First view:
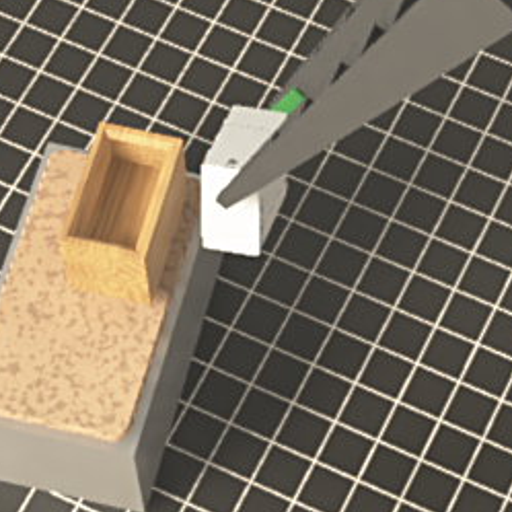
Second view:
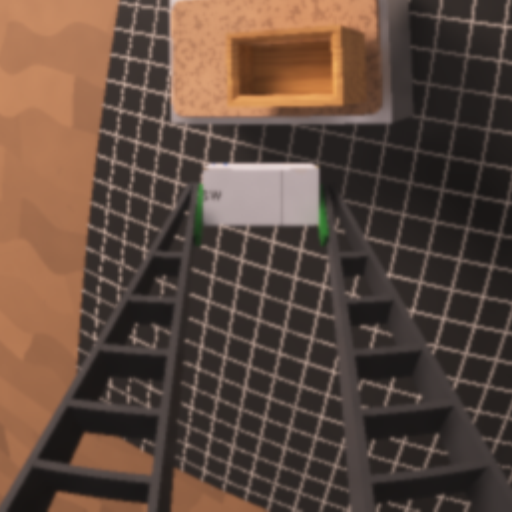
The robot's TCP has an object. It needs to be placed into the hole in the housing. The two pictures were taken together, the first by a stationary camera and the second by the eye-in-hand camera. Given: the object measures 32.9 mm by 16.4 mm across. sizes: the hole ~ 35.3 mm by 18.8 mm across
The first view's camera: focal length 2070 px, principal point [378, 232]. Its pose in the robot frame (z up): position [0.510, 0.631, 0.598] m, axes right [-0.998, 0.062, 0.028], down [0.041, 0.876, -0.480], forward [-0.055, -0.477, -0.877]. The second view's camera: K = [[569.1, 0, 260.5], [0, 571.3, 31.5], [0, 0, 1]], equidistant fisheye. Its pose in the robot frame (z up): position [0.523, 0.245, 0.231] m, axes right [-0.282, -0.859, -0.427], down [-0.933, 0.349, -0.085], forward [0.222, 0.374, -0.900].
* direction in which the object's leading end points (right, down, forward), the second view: [0.00, 0.19, 0.98]
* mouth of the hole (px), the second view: [281, 67]
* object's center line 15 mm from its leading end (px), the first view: [245, 177]
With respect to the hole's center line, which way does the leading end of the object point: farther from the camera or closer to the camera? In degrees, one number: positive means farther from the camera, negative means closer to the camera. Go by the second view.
26
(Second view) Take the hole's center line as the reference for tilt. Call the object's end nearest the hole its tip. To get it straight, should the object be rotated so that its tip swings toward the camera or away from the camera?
Toward the camera
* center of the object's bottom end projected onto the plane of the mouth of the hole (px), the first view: [246, 232]
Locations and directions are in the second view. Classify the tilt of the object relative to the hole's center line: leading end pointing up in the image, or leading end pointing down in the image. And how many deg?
1 deg down
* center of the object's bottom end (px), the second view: [260, 188]
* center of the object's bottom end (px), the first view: [245, 219]
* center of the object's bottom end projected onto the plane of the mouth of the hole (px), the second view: [270, 185]
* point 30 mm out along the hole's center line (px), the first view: [113, 137]
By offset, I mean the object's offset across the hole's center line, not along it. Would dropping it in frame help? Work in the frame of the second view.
No
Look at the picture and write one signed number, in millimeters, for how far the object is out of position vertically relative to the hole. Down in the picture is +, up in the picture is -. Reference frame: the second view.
+39.1 mm
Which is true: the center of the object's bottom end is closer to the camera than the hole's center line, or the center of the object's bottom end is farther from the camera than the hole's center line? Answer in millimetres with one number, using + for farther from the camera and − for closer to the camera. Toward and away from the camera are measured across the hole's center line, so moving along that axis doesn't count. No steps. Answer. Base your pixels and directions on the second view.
11.2
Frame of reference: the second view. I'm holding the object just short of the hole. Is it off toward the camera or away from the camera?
It's off away from the camera.
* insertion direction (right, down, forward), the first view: [-0.03, 0.48, 0.88]
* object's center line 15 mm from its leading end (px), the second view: [260, 192]
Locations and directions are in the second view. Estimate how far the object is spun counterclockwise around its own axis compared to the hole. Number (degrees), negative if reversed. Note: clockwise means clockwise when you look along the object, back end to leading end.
0
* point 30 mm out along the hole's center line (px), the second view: [241, 64]
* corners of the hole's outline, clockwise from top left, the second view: [235, 43], [329, 36], [331, 93], [236, 96]
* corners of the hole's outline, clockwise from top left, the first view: [108, 134], [167, 147], [135, 245], [74, 232]
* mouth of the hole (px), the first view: [121, 189]
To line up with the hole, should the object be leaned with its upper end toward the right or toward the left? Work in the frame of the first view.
Its upper end should be leaned toward the left.
